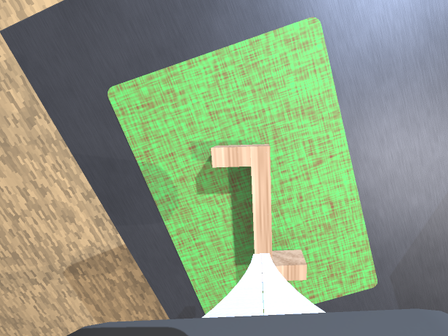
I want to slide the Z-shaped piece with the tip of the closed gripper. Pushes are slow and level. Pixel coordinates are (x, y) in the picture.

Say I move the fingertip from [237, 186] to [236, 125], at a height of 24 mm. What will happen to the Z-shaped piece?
It slides, and turns clockwise by about 5° (seen from above).
